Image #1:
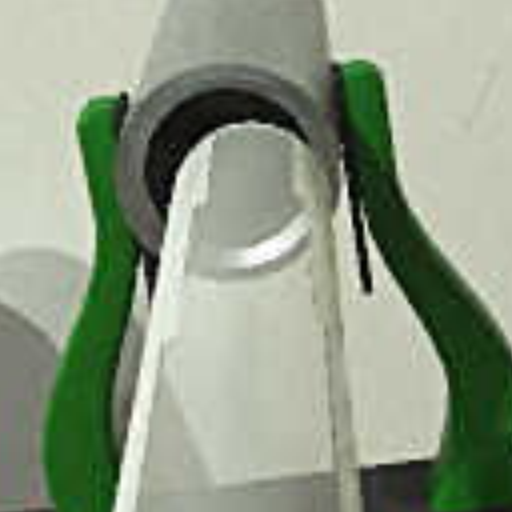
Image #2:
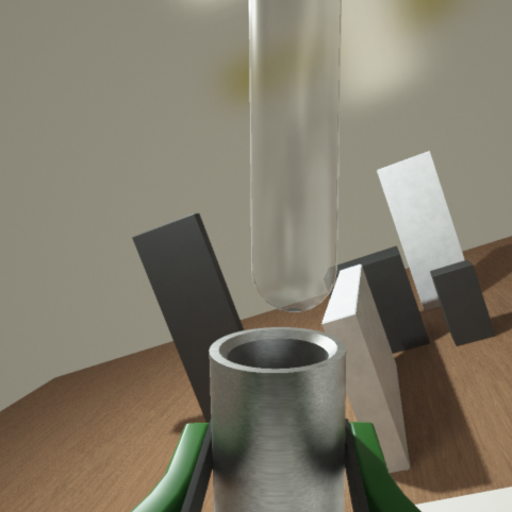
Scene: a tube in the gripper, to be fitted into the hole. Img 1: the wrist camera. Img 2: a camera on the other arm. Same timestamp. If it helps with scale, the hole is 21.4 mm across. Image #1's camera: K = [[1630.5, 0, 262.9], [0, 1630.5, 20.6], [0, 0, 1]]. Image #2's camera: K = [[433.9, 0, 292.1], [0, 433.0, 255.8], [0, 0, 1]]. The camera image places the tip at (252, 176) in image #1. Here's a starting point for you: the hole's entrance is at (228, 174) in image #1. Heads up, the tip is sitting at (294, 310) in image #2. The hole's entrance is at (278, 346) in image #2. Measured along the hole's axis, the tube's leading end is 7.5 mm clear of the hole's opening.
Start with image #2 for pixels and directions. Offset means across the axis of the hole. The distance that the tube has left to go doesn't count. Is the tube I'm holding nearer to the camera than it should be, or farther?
It's farther than it should be.
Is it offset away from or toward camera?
Away
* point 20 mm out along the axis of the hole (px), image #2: (277, 252)
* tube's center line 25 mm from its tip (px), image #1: (249, 251)
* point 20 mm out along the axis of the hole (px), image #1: (222, 229)
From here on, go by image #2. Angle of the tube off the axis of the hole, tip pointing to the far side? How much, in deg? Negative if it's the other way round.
0
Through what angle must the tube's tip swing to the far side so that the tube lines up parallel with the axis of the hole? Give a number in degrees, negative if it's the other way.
0
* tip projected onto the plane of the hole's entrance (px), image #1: (253, 158)
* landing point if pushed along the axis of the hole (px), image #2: (294, 344)
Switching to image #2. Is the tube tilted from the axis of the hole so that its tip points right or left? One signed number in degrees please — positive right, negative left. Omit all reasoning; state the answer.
0
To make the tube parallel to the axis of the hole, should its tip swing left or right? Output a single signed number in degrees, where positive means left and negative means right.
0
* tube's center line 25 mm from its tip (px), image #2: (294, 191)
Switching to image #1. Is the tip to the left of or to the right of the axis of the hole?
right
